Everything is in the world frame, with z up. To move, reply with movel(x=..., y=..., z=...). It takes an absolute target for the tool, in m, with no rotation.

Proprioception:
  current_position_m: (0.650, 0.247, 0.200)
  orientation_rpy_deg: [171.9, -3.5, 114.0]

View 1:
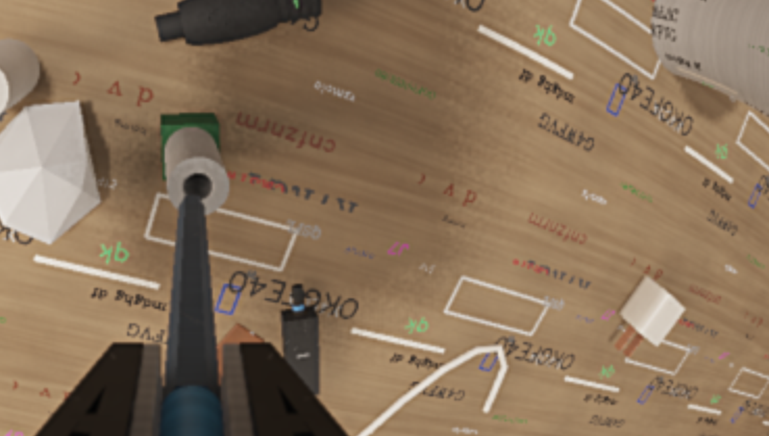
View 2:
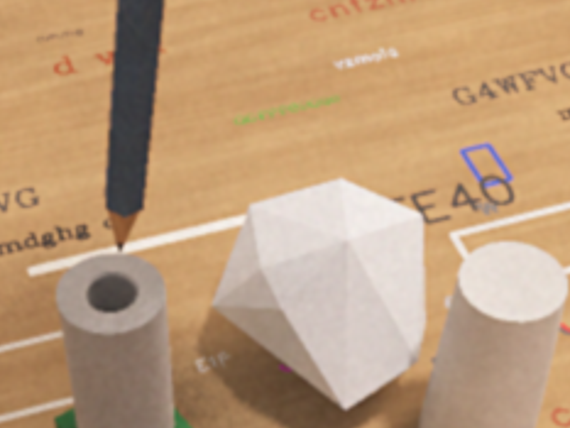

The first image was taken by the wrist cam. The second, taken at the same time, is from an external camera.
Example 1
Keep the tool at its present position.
movel(x=0.650, y=0.247, z=0.200)
